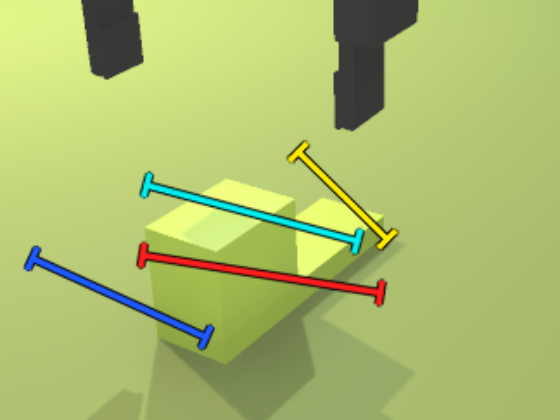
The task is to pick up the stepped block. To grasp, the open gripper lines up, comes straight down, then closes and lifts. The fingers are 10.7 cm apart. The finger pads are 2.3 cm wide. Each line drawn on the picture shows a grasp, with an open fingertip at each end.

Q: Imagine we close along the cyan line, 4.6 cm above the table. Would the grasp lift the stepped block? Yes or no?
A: Yes
